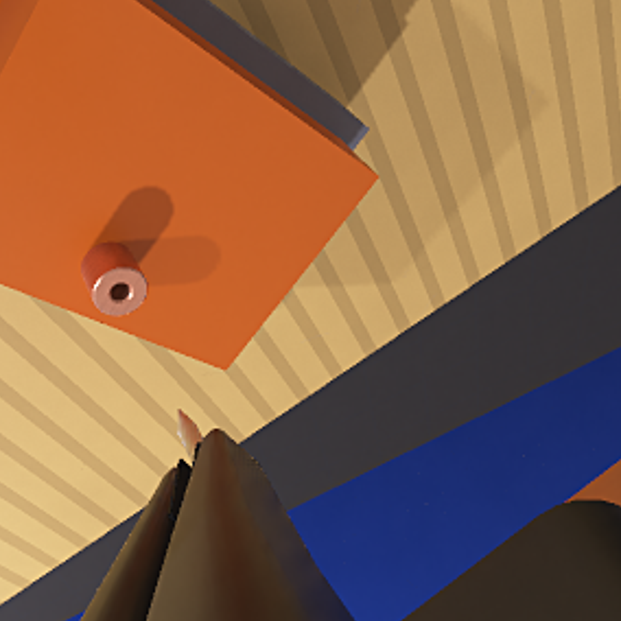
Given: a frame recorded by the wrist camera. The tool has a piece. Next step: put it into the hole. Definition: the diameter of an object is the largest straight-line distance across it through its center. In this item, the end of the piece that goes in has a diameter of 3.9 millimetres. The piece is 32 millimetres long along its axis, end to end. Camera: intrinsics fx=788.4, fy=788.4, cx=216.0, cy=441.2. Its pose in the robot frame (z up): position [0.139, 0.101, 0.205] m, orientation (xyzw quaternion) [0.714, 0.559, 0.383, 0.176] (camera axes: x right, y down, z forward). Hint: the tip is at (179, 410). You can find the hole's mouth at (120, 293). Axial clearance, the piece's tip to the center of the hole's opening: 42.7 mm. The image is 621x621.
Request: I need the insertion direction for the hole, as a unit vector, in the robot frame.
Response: [0.00, 0.00, -1.00]
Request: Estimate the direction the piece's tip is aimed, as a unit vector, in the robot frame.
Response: [0.03, 0.03, -1.00]
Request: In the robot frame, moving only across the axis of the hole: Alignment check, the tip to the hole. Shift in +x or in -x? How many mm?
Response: 0.5 mm +x
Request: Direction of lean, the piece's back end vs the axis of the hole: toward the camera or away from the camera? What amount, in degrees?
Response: 2 degrees toward
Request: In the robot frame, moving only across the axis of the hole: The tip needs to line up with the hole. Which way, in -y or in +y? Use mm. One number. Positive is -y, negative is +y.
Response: 0.1
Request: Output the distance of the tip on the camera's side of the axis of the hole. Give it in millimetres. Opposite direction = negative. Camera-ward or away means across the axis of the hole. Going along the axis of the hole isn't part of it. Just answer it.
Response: 0.5
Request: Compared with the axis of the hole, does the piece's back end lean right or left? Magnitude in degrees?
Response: 1 degree left
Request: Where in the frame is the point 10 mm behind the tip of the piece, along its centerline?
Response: (194, 443)
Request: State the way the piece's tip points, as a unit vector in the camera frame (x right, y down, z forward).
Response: [-0.32, -0.67, 0.67]
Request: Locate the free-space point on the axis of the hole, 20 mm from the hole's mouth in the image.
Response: (145, 344)
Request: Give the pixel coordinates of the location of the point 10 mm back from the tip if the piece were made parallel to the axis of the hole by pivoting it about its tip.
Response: (195, 444)
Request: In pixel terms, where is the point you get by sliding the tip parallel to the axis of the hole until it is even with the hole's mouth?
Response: (121, 291)
